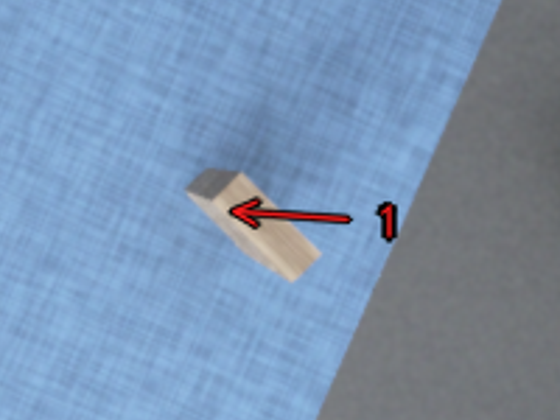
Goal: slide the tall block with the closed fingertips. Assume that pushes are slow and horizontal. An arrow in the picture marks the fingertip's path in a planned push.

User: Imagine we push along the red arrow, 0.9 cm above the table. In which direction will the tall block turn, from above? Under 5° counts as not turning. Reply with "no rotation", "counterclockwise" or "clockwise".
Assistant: clockwise
